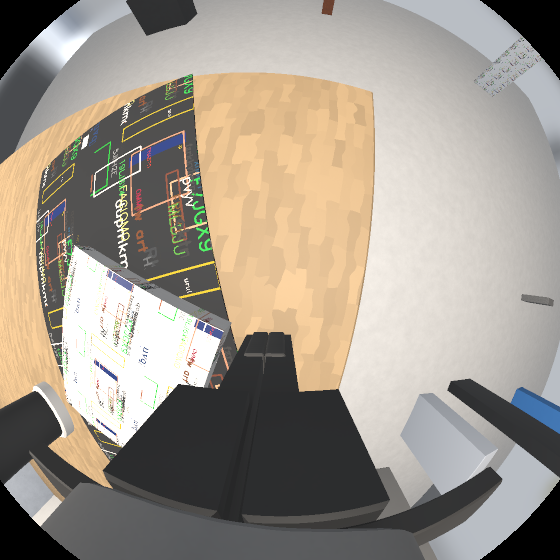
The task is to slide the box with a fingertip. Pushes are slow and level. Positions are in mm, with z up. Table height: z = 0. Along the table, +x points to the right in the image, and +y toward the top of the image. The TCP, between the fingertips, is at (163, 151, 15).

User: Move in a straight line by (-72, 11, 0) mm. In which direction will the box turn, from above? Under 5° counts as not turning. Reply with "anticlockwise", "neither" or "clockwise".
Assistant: anticlockwise
